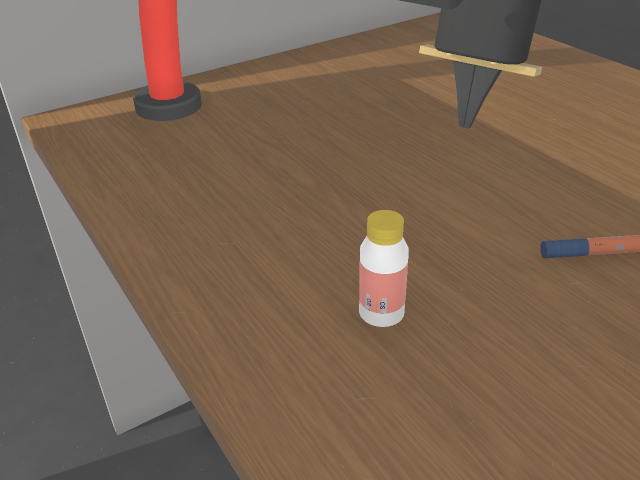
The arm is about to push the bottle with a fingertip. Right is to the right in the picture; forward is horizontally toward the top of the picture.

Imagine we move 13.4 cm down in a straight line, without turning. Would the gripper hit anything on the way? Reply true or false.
false
